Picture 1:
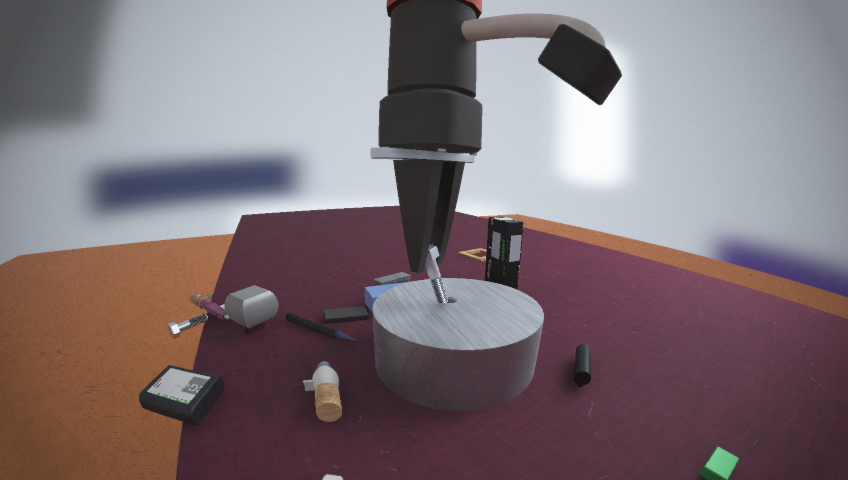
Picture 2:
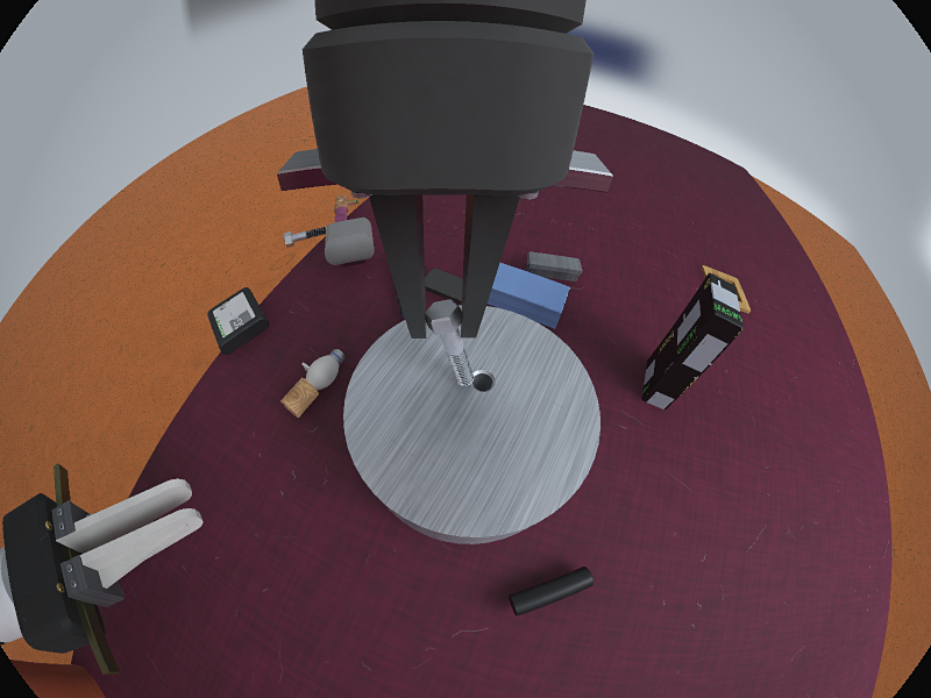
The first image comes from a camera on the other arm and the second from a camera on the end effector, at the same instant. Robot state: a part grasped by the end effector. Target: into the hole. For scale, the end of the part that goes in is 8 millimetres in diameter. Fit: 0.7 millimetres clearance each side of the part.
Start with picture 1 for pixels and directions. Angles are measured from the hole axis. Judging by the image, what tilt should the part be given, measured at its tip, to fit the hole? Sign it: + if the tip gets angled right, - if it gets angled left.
-17°
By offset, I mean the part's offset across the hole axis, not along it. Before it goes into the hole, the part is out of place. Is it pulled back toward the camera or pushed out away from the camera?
Pulled back
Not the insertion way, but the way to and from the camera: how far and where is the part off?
6.5 mm too close to the camera
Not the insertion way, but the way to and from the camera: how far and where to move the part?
6.5 mm farther from the camera
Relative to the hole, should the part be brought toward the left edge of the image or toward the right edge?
It should be brought toward the right edge.
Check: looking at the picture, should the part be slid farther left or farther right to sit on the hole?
Farther right
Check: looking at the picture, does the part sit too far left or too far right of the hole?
Too far left
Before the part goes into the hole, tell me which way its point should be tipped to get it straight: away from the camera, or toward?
Toward
